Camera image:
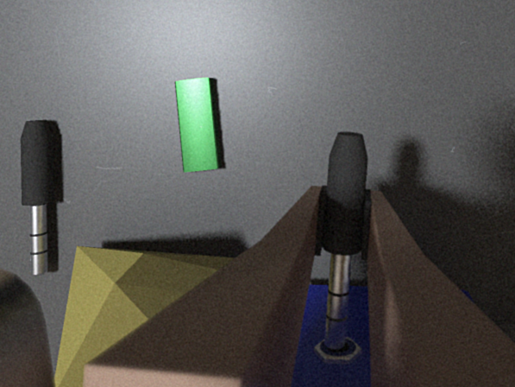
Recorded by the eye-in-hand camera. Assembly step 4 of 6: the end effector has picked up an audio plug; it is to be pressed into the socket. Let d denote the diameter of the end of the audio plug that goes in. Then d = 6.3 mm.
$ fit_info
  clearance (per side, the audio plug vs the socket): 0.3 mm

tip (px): [334, 345]
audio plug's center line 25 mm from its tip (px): [340, 264]
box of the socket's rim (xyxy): [326, 340, 349, 352]
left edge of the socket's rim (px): [326, 346]
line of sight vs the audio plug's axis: 60°
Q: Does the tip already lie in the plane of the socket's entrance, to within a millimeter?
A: yes
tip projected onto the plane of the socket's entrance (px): [334, 347]
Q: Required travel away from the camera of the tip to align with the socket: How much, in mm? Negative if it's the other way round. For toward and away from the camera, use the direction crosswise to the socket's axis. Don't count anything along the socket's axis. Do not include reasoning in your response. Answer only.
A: 0.2
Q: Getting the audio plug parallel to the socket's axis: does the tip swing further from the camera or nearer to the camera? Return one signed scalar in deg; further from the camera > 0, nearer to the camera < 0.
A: -3
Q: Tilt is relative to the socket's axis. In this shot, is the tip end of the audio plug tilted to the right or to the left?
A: It's tilted to the left.
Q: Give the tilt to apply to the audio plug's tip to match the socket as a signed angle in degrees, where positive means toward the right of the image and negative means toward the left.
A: +3°
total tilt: 4°
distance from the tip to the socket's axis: 1.1 mm
